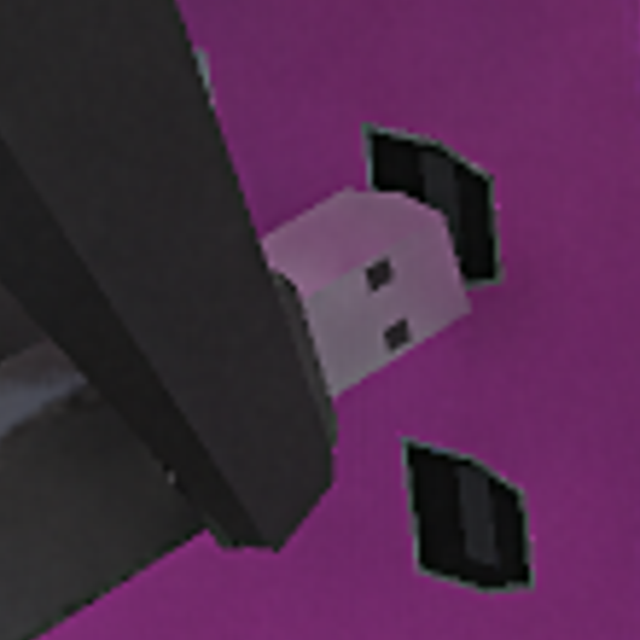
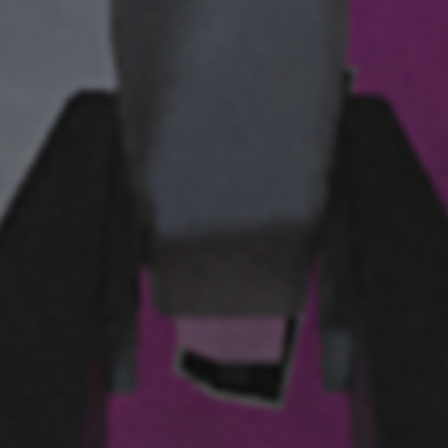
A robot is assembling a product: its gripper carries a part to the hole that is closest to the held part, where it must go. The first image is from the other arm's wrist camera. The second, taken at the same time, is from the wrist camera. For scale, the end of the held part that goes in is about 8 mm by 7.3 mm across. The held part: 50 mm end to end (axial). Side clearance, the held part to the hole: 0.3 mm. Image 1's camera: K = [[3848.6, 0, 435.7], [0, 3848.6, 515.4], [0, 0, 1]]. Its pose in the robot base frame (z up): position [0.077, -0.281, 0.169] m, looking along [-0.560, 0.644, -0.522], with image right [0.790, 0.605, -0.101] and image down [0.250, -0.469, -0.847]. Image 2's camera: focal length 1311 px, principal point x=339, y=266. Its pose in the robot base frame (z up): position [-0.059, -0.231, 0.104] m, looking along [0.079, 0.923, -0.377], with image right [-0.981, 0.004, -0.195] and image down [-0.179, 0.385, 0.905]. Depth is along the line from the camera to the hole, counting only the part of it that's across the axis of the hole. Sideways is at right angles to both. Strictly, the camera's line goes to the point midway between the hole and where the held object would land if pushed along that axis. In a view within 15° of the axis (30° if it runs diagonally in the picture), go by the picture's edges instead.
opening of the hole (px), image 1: x=433, y=213
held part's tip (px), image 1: x=413, y=258
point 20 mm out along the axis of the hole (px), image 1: x=205, y=378
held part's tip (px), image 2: x=230, y=309
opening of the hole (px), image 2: x=239, y=339
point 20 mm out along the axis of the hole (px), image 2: x=207, y=228
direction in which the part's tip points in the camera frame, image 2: [-0.08, 0.37, 0.93]
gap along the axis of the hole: 3 mm
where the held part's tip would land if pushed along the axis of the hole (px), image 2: x=234, y=324
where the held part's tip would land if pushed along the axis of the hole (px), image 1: x=445, y=234
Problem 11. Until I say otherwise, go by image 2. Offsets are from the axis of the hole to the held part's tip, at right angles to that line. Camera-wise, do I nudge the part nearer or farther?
nearer
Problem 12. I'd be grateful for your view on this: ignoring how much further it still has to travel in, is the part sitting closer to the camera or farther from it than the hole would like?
farther
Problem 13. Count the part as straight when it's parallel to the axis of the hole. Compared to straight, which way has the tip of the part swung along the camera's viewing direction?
Away from the camera
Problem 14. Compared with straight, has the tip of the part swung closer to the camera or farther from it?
farther
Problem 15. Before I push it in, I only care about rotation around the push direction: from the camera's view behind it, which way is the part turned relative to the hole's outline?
Counterclockwise
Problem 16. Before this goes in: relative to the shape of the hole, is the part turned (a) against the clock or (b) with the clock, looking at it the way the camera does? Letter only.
a
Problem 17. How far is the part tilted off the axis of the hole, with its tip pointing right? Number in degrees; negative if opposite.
-5
